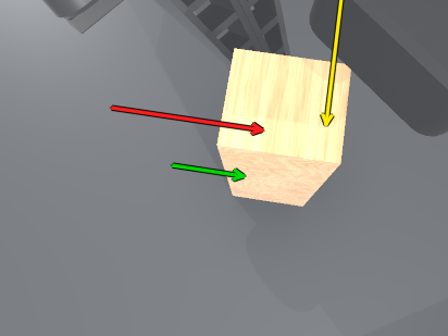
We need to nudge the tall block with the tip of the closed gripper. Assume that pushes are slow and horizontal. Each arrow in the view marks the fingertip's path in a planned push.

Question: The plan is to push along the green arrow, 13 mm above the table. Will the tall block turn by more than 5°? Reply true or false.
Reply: true
